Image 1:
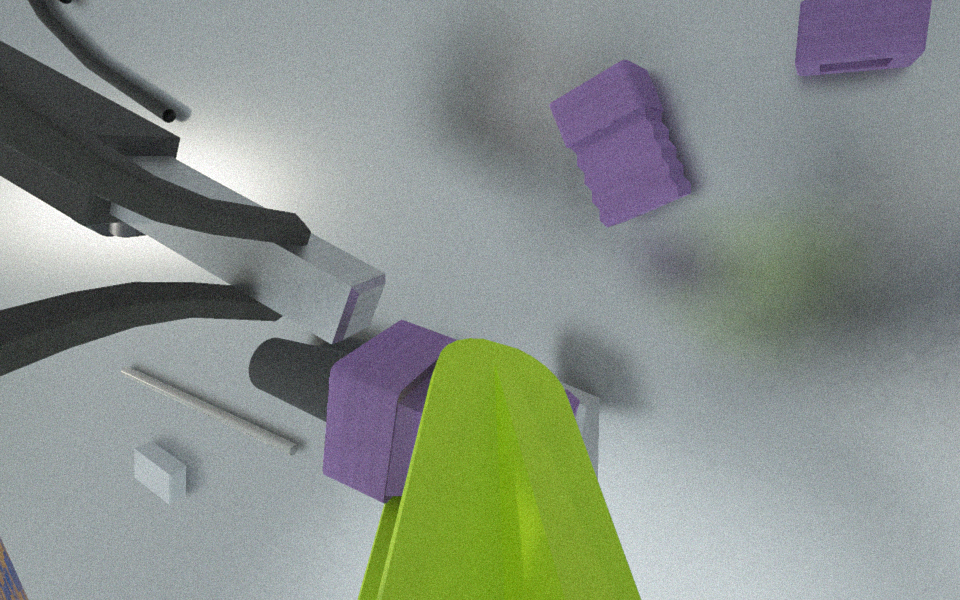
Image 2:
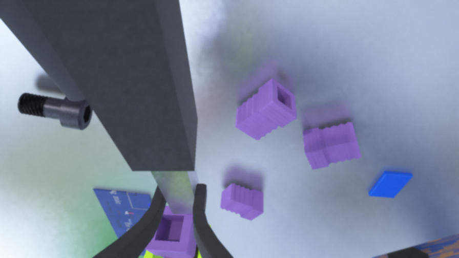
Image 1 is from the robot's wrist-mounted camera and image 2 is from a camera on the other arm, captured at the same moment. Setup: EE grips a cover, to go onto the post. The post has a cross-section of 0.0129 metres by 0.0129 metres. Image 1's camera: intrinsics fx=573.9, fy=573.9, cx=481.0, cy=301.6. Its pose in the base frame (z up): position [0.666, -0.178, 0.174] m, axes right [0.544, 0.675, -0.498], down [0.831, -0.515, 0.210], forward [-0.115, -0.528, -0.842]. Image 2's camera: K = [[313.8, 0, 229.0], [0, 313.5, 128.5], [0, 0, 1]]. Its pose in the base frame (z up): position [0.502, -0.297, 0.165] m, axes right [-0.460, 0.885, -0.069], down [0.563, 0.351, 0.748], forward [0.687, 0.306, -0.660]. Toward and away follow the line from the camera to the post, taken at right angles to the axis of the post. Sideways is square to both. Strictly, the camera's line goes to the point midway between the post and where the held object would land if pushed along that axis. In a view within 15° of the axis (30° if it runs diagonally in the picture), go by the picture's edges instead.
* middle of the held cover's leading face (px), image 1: (364, 393)
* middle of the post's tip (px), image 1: (364, 310)
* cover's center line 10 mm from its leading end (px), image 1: (411, 412)
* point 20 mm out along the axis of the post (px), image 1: (450, 359)
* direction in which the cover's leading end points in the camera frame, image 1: [-0.90, -0.31, 0.30]
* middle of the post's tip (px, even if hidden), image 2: (187, 202)
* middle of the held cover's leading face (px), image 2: (169, 227)
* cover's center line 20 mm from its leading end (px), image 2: (181, 238)
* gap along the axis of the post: 9.8 mm
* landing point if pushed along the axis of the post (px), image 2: (166, 222)
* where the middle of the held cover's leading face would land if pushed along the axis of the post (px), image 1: (321, 367)
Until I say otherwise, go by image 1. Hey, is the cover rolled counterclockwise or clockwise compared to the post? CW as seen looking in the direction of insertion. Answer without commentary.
counterclockwise
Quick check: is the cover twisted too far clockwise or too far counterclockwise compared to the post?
counterclockwise
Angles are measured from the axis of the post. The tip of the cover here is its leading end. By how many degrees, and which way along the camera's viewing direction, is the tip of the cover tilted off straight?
8.0° away from the camera
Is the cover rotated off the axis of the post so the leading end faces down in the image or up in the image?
down
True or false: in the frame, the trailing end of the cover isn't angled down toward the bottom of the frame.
True
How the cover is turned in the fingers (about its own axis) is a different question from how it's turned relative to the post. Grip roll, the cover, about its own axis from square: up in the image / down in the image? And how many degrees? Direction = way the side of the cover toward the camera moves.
0.2° down
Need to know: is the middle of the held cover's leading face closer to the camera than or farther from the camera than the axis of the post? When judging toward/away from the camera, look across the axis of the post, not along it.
closer
